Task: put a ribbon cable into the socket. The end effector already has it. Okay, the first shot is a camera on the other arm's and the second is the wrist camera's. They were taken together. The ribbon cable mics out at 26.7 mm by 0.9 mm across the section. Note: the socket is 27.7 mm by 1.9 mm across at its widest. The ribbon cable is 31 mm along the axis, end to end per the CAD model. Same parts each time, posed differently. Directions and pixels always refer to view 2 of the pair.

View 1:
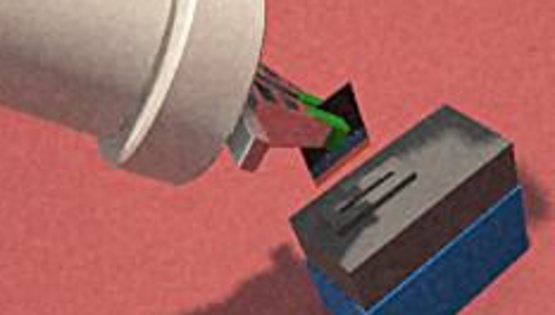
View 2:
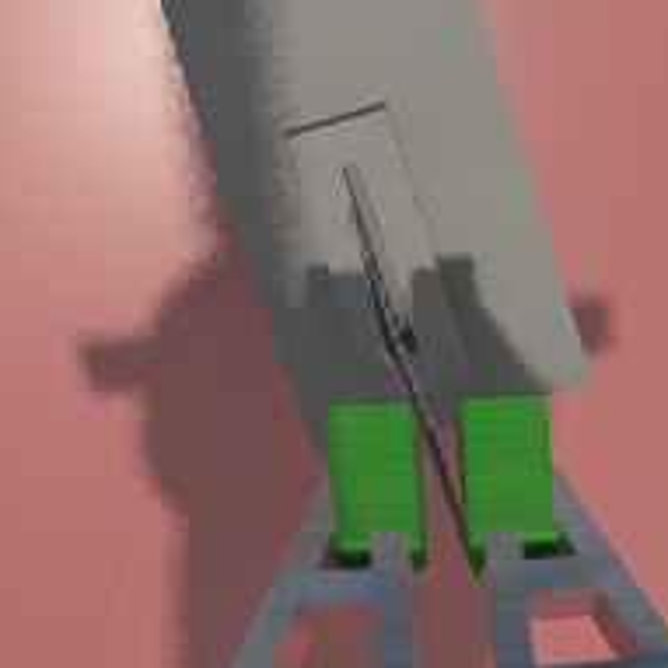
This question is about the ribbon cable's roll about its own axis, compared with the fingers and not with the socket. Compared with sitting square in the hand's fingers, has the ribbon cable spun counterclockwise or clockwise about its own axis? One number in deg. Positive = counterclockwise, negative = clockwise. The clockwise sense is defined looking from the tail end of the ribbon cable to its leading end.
+15.0
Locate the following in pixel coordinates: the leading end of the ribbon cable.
(399, 347)
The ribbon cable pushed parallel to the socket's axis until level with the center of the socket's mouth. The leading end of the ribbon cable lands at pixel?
(392, 298)

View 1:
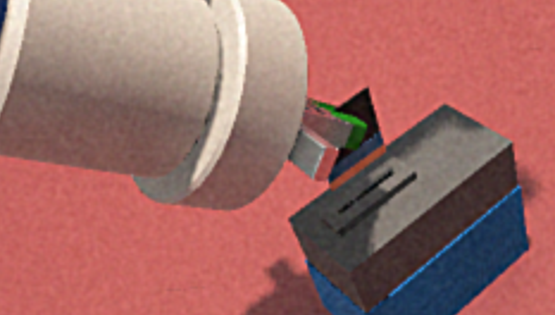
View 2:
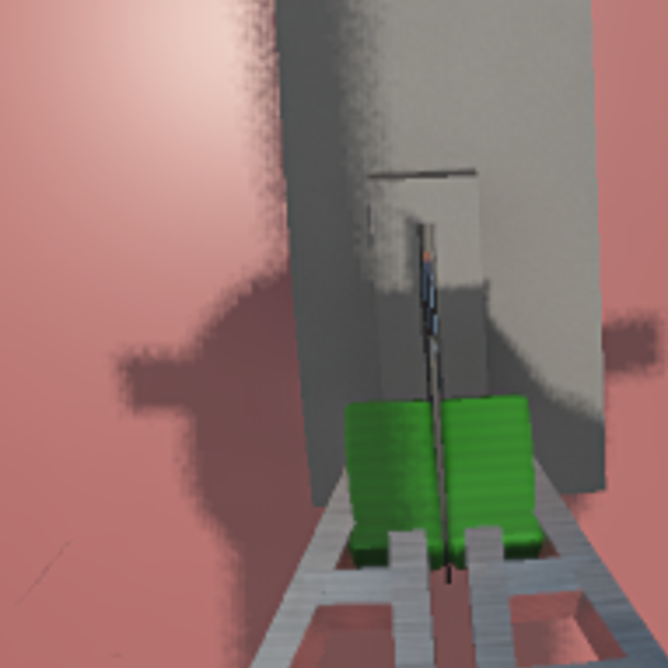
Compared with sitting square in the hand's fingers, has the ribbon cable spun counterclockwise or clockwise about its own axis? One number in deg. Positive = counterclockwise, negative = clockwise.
0.0
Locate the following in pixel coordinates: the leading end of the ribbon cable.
(433, 357)
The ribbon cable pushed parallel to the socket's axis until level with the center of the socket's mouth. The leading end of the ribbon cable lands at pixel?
(431, 326)

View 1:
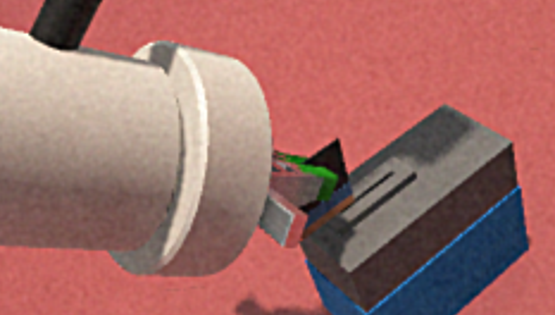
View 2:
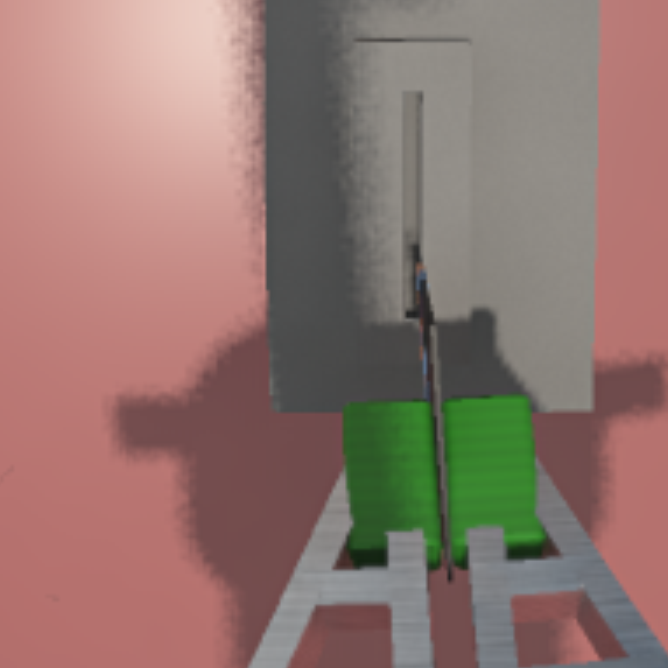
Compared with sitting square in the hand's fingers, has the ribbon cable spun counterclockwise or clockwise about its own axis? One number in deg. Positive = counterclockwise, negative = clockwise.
+0.1
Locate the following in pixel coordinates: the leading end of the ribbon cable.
(426, 370)
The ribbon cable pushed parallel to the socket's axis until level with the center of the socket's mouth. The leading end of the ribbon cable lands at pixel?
(426, 365)

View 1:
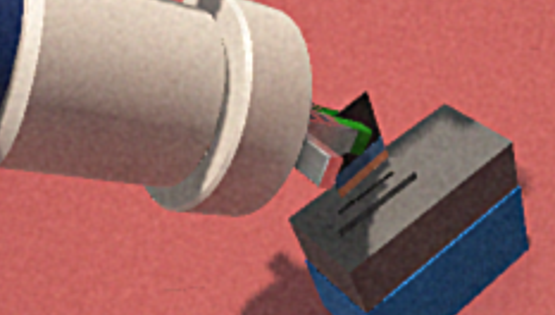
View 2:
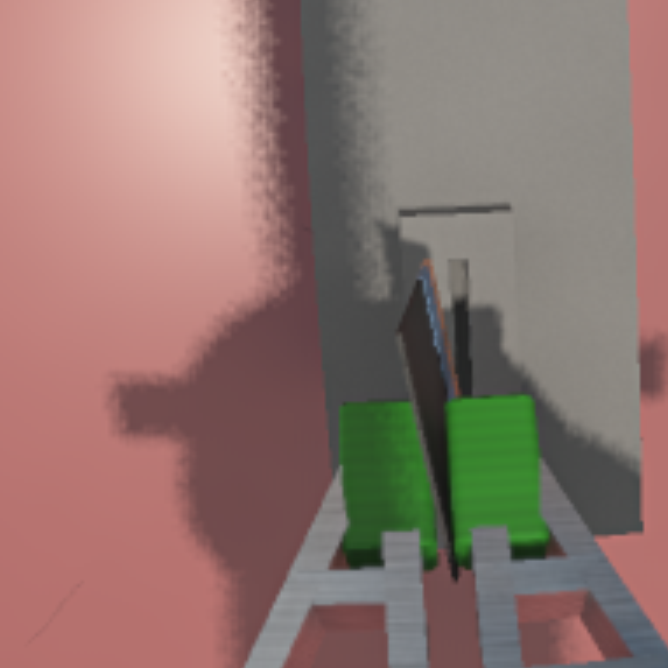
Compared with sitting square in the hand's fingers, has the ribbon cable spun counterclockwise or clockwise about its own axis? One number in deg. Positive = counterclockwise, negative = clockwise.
+8.1
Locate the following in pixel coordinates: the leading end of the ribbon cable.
(449, 363)
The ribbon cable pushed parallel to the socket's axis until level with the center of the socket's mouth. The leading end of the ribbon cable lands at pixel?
(448, 349)

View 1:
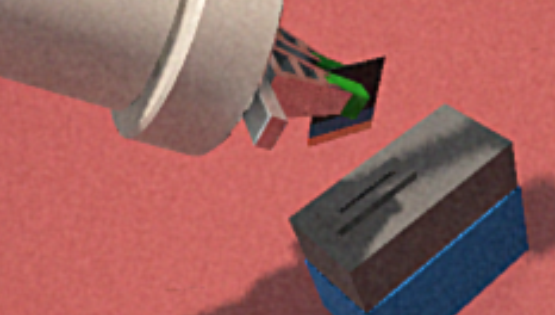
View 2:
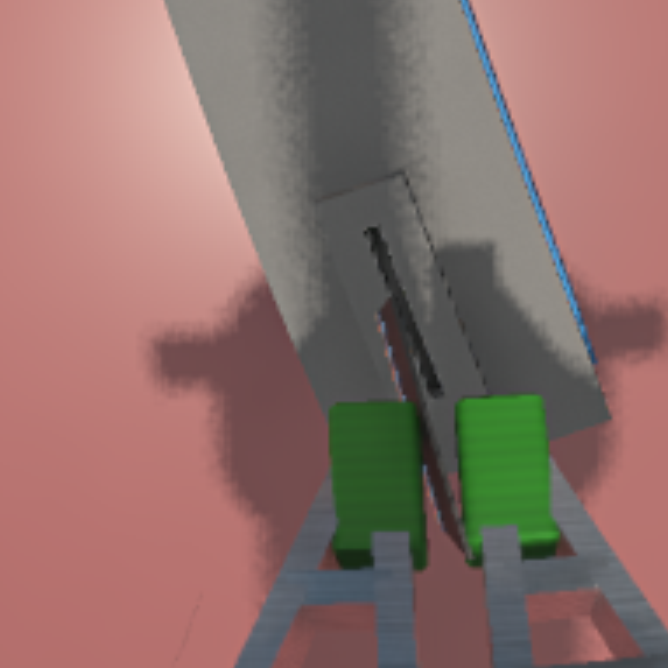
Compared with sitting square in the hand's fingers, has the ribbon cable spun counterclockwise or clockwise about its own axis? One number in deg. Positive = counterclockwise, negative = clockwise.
+12.6
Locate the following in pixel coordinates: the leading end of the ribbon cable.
(409, 419)
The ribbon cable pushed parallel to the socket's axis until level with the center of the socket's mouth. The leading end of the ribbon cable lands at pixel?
(415, 336)
